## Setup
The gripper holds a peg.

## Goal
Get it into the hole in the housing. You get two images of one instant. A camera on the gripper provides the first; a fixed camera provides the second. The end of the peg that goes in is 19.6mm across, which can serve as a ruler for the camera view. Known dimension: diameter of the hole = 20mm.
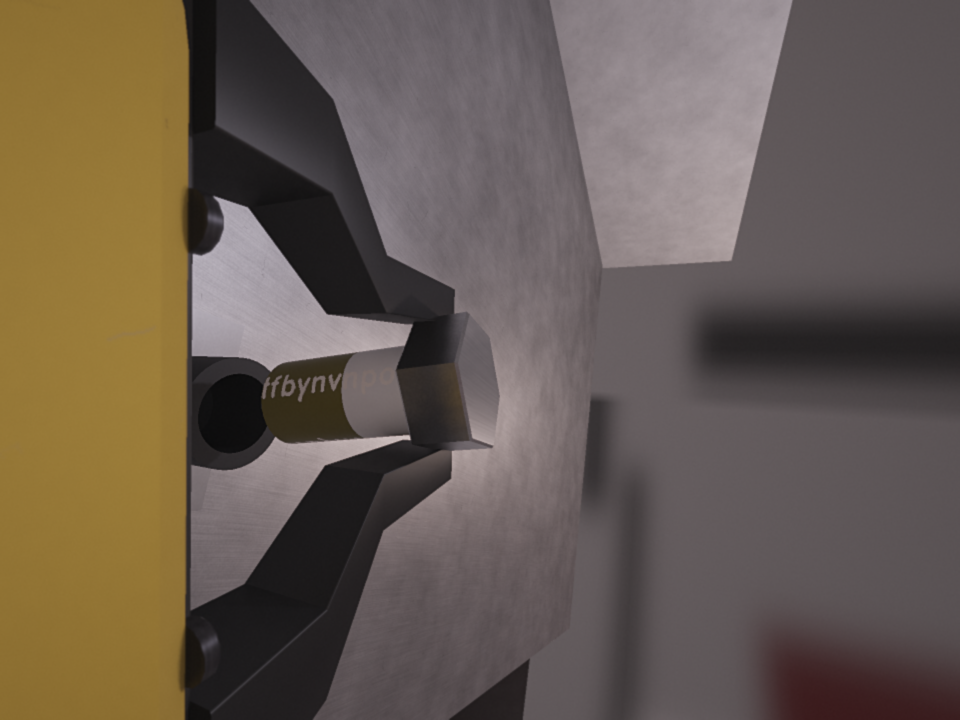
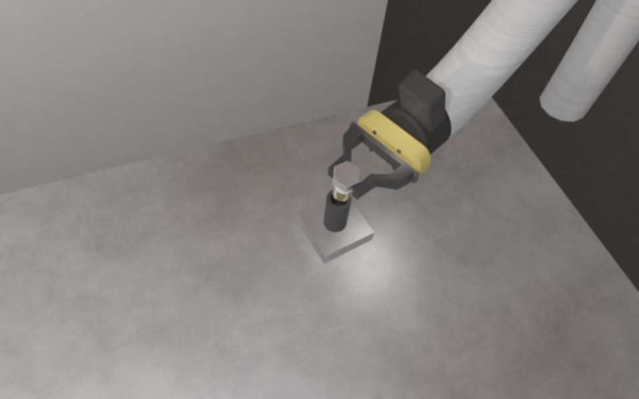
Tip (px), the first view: (286, 403)
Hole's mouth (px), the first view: (237, 413)
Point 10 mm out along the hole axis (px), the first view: (266, 416)
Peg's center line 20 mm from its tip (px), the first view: (359, 395)
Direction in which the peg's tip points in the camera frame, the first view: [-0.95, 0.12, 0.28]
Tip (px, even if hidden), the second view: (341, 193)
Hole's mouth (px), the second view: (338, 198)
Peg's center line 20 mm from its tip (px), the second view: (343, 186)
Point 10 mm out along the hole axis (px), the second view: (339, 193)
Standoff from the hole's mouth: 15.4 mm
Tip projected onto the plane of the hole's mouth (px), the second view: (340, 201)
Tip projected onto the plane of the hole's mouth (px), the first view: (241, 399)
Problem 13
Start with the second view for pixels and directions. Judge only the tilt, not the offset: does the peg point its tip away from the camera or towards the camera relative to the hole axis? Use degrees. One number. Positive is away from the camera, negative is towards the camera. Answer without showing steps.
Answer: 11
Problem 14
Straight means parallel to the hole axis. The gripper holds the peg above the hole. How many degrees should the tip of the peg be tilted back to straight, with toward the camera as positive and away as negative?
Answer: +11°
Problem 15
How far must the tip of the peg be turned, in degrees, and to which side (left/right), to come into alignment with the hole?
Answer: 2 degrees, right
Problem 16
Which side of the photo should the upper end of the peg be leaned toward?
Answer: The left.
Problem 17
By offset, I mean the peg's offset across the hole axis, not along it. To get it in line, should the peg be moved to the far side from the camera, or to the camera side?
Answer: To the far side from the camera, 3.0 mm.
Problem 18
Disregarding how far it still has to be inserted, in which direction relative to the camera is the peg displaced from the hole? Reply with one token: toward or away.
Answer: toward
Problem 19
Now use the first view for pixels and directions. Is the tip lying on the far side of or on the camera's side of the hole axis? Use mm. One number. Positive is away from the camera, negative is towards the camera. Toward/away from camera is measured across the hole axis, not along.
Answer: 0.5
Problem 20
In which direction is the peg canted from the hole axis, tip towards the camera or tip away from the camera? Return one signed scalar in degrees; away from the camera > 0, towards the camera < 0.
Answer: -6
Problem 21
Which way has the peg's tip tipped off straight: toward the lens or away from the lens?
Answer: Toward the lens, by 6°.
